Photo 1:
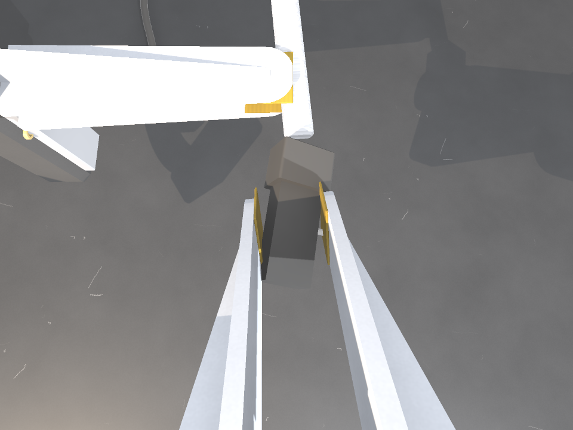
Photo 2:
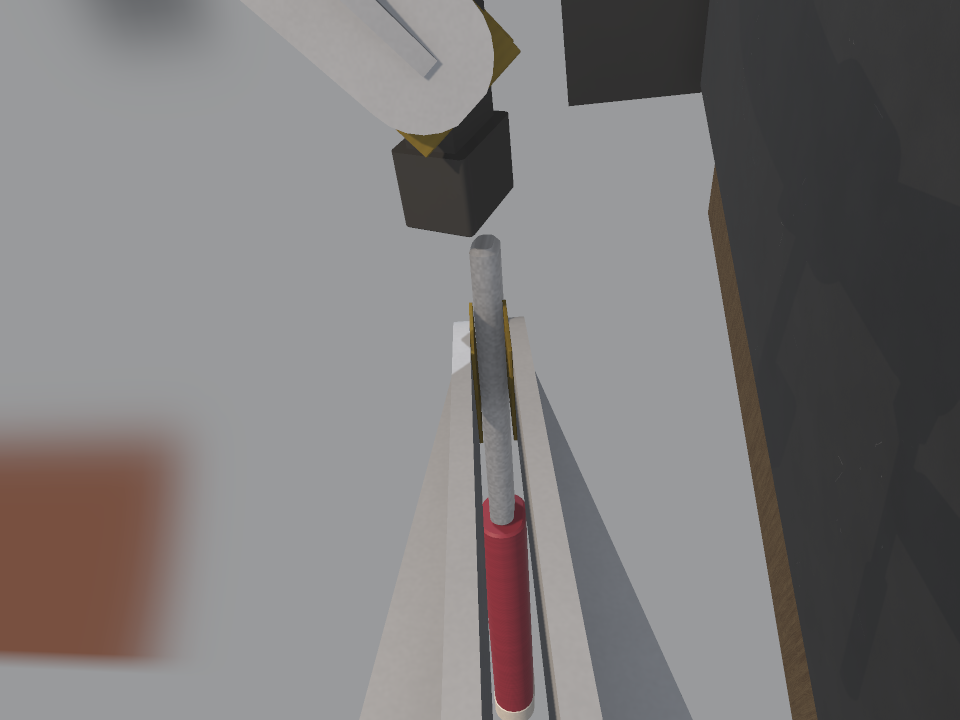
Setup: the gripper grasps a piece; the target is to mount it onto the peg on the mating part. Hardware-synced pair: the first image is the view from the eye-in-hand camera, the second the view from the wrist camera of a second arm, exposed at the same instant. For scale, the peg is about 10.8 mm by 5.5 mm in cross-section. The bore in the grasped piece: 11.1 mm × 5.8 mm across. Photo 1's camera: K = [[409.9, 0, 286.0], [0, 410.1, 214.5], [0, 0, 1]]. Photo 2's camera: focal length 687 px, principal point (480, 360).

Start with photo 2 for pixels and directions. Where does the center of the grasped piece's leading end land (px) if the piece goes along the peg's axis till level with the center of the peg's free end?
(464, 242)
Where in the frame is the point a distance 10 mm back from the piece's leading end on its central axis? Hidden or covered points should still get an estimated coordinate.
(454, 155)
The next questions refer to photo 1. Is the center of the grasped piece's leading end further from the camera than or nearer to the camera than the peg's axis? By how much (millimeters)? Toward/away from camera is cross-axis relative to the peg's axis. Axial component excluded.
3.8 mm nearer
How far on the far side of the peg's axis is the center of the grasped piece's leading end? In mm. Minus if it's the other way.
-3.8
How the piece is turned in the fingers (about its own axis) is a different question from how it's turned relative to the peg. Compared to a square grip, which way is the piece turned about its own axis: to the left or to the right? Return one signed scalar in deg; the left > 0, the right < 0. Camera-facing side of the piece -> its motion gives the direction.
-26.6
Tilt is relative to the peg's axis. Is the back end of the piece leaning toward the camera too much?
Yes
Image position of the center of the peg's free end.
(299, 137)
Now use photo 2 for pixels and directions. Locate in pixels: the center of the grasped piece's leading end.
(461, 206)
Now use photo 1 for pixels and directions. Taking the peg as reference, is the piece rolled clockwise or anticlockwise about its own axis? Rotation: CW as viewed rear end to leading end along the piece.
Clockwise
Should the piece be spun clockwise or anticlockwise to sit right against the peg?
anticlockwise
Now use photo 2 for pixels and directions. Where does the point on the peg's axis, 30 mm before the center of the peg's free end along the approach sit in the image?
(473, 70)
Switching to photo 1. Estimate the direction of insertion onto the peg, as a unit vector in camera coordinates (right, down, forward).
[-0.09, -0.97, 0.24]
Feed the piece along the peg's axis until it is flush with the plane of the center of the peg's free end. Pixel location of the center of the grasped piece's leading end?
(300, 132)
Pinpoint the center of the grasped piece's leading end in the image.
(302, 150)
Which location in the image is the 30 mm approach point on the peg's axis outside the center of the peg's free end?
(307, 218)
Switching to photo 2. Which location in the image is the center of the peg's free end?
(484, 241)
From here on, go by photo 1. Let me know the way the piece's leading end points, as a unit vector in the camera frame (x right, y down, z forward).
[0.15, -0.95, 0.26]
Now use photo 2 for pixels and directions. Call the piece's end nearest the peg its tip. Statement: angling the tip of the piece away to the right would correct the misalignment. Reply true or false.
false
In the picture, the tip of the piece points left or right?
right
